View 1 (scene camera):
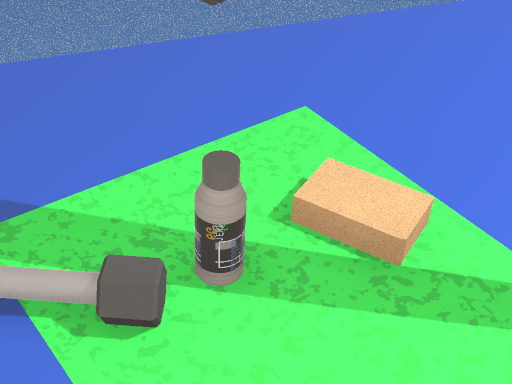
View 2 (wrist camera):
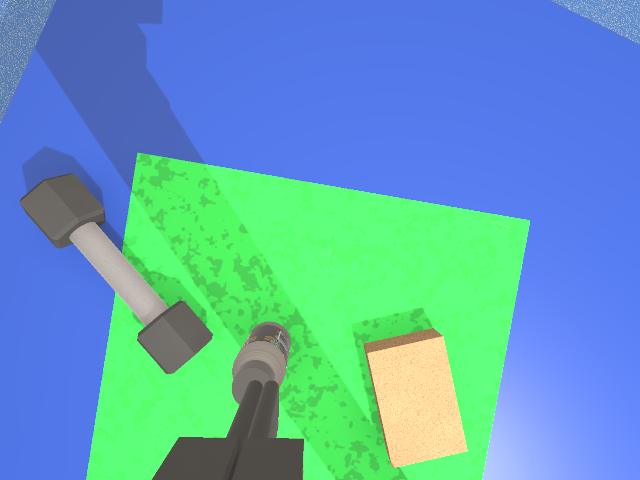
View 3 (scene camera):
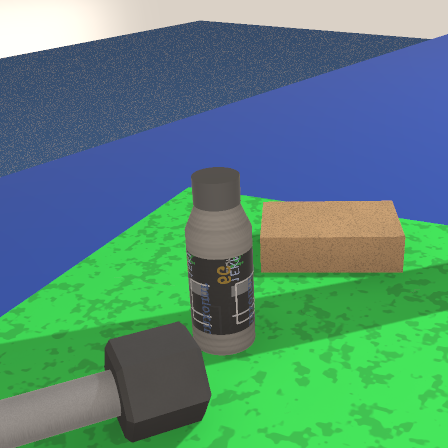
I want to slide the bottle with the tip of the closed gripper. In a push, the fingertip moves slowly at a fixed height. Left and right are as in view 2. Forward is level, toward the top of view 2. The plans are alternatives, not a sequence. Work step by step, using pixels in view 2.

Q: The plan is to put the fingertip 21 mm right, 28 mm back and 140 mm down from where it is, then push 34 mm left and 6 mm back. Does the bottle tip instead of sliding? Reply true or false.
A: Center of mass: (263, 359)
Path: (313, 361) to (267, 369)
The push is 79 mm up, and the edge of the base is 20 mm past the center of mass.
Tipping takes table friction over about 0.3, and most tables have more.
Answer: true

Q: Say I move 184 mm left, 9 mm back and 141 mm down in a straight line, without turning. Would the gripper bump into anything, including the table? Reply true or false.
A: Path of the gripper's tip: (263, 406) to (37, 337)
Height above the table: 218 mm to 77 mm
Nothing is in the way.
Answer: false

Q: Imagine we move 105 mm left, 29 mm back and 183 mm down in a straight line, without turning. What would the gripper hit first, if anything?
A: Path of the gripper's tip: (263, 406) to (165, 346)
Height above the table: 218 mm to 35 mm
After 200 mm, a finger hits the dumbbell at (169, 359).
Answer: The dumbbell
